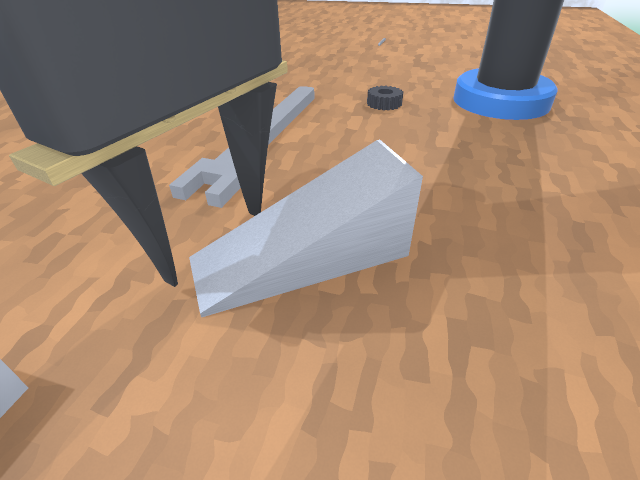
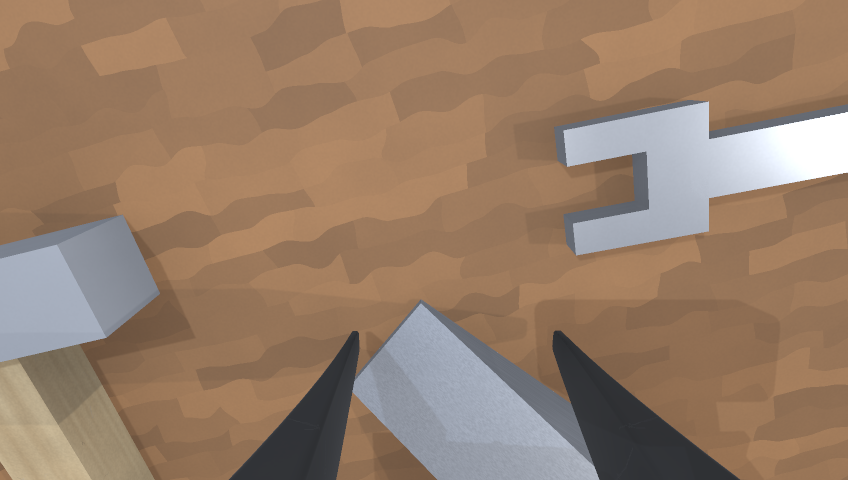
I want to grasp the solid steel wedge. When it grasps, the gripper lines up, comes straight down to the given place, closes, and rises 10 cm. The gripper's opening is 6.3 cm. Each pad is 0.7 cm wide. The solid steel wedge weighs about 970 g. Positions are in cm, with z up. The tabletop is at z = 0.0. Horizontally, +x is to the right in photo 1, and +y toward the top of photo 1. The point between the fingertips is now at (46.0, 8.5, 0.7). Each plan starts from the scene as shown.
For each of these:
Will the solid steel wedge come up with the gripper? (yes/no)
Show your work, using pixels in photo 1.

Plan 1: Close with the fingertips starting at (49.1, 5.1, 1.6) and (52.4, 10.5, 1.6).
Open fingertips: (266, 279) and (335, 210)
Their height above the table: 1.6 cm
Way in: a finger hits the solid steel wedge at (341, 174).
Answer: no

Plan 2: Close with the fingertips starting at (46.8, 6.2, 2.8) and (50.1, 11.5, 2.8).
Open fingertips: (214, 246) and (293, 182)
Their height above the table: 2.8 cm
Way in: clear.
Between the pads: nothing. They close 0.1 cm short of it.
Answer: no

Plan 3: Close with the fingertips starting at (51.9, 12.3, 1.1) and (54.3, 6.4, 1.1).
Open fingertips: (324, 199) and (374, 266)
Their height above the table: 1.1 cm
Way in: clear.
The fingers overlap it by 3.0 cm from their tips.
Width at the pads: 4.1 cm
Once gripped, the pads press on it head-on.
Weight: about 970 g
Center of mass: (327, 226), 1.2 cm horizontally from the middle of where it's gripped
The pads can hold that.
Answer: yes

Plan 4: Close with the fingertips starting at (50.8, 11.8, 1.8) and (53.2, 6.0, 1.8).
Open fingertips: (306, 193) and (354, 261)
Their height above the table: 1.8 cm
Way in: clear.
The fingers overlap it by 1.7 cm from their tips.
Width at the pads: 4.1 cm
Once gripped, the pads press on it head-on.
Weight: about 970 g
Center of mass: (327, 226), 0.1 cm horizontally from the middle of where it's gripped
The pads can hold that.
Answer: yes
